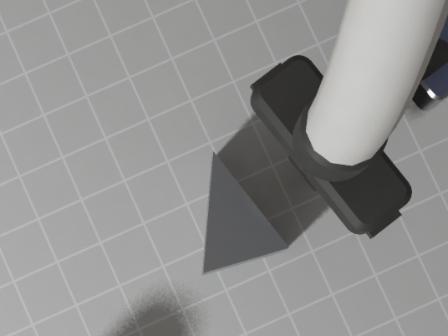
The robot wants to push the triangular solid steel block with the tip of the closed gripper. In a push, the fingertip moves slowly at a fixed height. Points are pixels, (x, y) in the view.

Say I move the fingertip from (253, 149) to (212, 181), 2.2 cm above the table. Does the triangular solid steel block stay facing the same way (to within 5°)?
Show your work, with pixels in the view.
In the view, it goes mostly left.
The center of mass is at (233, 226).
The push's line passes above the center of mass.
Pushing left, above the center of mass, turns it counterclockwise.
Answer: No.
